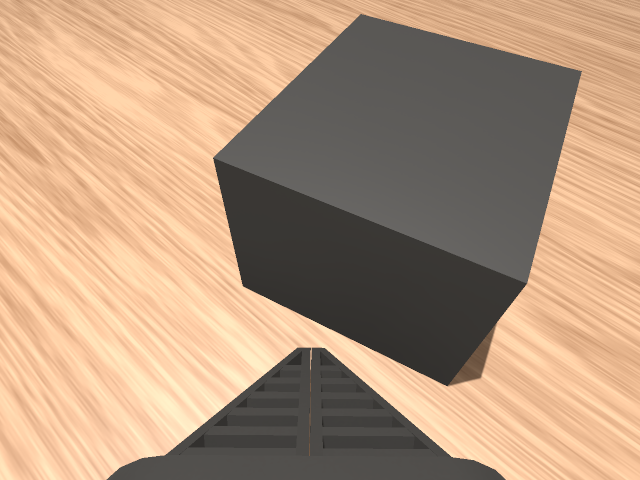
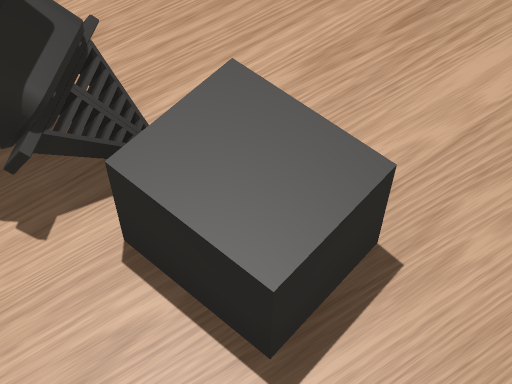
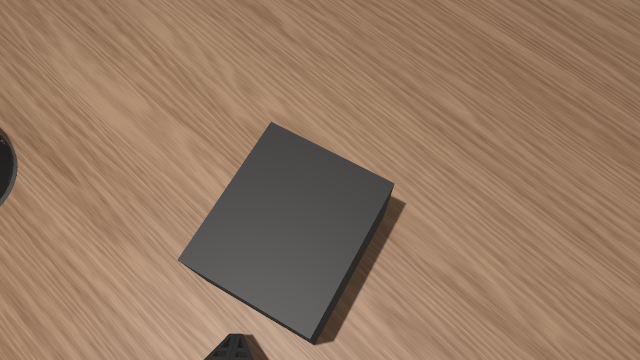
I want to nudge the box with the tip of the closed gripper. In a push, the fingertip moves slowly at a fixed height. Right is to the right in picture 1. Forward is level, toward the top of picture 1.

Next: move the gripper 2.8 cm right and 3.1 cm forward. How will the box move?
It slides, and turns counterclockwise by about 10° (seen from above).

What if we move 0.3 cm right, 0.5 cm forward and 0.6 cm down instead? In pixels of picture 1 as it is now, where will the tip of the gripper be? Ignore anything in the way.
(319, 359)

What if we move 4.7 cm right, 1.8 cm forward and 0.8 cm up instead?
(456, 303)
